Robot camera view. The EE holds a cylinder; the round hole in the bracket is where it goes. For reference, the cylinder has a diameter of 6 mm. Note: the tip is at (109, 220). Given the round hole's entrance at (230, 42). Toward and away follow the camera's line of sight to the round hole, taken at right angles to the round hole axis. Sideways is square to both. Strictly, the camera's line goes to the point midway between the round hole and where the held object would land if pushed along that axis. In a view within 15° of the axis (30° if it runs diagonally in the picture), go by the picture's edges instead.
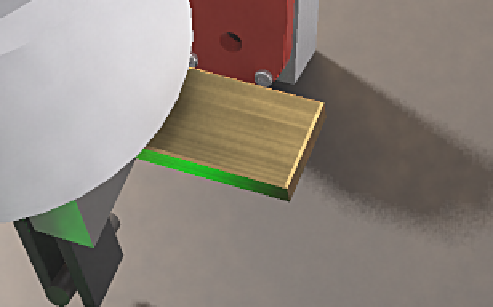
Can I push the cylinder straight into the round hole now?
Yes. It's lined up and straight, so push it straight in.

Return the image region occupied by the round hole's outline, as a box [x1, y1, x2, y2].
[219, 32, 241, 52]

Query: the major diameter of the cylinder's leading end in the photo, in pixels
25 px

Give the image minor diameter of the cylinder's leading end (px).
17 px

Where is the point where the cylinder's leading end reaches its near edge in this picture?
(113, 213)

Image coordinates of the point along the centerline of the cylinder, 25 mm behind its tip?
(64, 286)

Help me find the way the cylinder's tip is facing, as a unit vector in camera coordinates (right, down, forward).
[0.36, -0.58, 0.73]

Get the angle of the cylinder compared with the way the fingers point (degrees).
68 degrees

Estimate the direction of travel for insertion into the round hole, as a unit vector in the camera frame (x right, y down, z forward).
[0.36, -0.58, 0.73]

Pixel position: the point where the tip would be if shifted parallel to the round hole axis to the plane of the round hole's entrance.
(230, 42)
